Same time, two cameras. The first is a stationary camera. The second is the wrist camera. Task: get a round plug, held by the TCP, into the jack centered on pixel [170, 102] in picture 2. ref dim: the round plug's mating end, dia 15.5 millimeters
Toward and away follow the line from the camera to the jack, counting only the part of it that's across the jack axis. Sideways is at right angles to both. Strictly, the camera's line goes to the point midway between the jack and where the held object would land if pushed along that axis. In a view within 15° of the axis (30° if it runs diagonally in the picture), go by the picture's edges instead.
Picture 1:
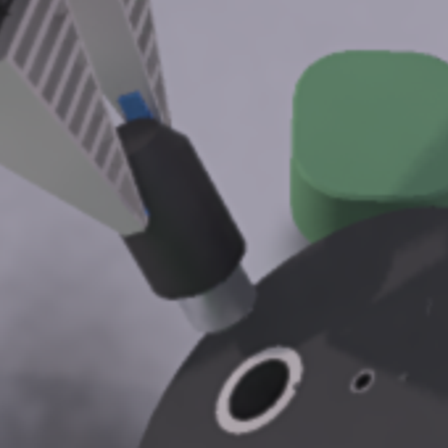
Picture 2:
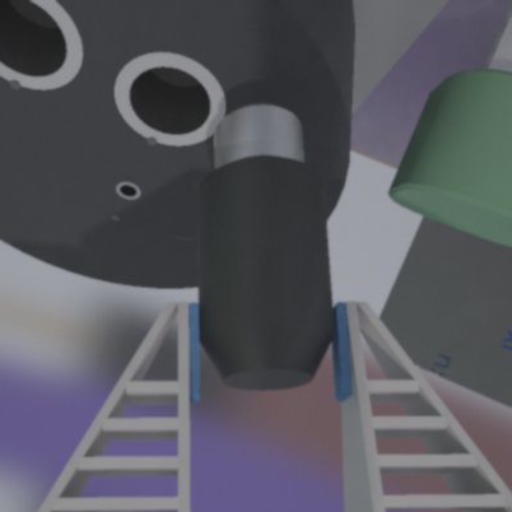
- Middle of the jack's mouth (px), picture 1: x=258, y=389
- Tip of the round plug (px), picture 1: x=227, y=316
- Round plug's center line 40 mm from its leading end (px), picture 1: x=142, y=166
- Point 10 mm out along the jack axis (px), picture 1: x=229, y=361
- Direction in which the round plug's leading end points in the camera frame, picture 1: [0.43, 0.77, 0.47]
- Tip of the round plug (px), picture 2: x=257, y=123
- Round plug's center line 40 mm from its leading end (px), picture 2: x=266, y=337
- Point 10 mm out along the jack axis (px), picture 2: x=161, y=141
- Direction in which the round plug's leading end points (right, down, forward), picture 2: [-0.01, -0.97, 0.26]
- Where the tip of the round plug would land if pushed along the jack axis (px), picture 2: x=261, y=94
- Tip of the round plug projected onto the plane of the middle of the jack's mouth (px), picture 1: x=248, y=336
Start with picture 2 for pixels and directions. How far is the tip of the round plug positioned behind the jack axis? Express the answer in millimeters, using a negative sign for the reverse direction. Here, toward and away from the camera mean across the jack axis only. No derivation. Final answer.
-6
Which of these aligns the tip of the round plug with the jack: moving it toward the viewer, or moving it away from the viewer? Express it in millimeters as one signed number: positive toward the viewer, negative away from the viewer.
-6
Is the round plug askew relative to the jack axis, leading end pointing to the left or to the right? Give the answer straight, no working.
Left
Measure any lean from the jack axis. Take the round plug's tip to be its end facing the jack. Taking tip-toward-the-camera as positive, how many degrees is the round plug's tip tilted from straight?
9 degrees
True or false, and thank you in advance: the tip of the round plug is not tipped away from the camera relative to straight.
True
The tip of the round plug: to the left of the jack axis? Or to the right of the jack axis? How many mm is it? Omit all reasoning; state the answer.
Right, 16 mm
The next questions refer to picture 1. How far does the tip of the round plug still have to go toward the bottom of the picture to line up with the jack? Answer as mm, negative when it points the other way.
6
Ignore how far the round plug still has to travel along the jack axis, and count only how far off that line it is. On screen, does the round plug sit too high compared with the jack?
Yes
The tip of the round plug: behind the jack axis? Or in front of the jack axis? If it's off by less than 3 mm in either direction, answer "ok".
Behind
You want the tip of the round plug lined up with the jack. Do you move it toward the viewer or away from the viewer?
Toward
